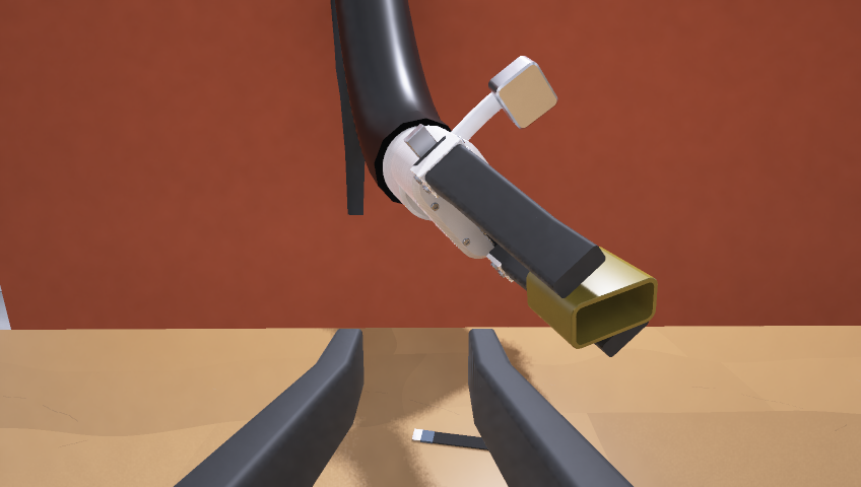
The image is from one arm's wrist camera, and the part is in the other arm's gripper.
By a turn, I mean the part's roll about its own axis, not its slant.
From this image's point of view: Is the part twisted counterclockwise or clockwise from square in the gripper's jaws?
Clockwise
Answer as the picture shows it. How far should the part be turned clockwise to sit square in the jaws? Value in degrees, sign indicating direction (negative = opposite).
-31
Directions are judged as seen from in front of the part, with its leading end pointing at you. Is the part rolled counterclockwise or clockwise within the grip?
Clockwise
